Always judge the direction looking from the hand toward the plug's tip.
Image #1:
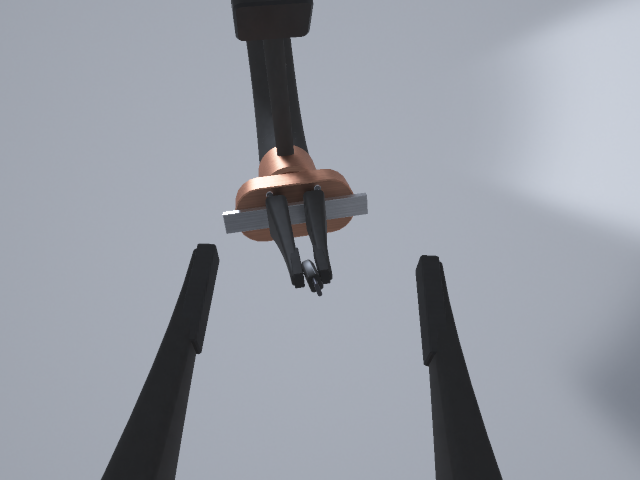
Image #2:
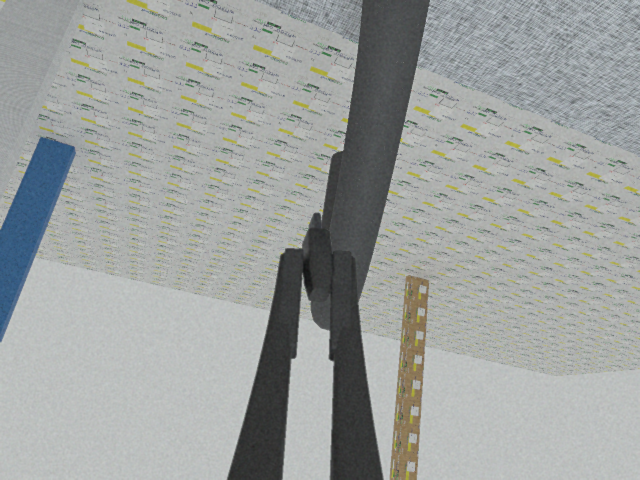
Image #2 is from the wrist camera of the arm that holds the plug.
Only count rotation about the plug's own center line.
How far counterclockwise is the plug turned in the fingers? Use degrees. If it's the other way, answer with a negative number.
-13
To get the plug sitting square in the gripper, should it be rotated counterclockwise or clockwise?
counterclockwise
